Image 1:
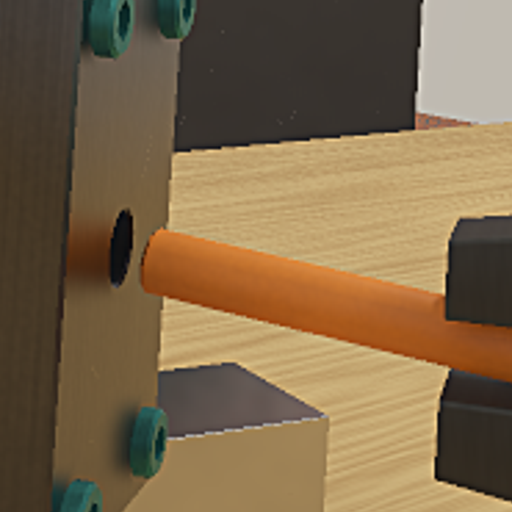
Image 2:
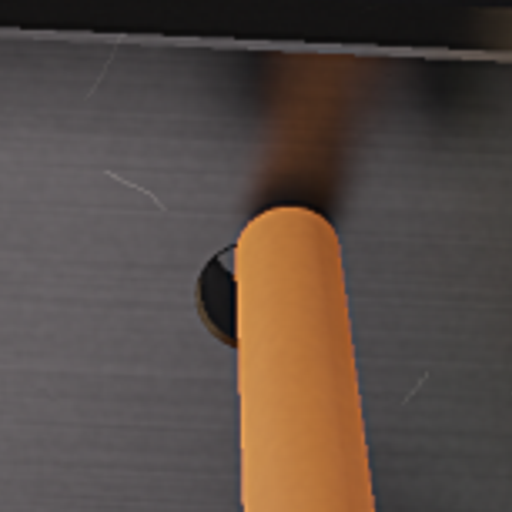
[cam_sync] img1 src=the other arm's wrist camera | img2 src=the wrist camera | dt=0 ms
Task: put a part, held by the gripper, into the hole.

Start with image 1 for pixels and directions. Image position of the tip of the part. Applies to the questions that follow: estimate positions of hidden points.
[149, 259]
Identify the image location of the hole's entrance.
[121, 247]
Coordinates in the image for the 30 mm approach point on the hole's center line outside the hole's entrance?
[455, 285]
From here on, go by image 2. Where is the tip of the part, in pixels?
[287, 248]
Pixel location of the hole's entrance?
[255, 297]
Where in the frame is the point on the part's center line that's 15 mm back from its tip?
[302, 428]
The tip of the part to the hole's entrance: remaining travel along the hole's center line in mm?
1.6 mm
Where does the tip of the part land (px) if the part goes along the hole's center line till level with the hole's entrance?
[288, 234]
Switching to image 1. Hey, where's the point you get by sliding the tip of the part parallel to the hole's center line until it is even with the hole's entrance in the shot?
[133, 257]
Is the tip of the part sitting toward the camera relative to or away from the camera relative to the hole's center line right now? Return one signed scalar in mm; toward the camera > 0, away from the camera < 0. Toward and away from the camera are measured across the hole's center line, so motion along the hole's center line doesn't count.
-4.4
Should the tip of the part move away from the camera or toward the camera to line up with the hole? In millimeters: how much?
Toward, 4.4 mm
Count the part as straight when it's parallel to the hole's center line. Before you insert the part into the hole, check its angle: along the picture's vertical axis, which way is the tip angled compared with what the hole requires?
Up
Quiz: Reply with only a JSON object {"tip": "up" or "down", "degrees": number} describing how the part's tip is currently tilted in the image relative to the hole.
{"tip": "up", "degrees": 6}
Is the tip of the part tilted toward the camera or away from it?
away
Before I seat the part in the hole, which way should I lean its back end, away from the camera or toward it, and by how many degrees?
Away from the camera, by 3 degrees.
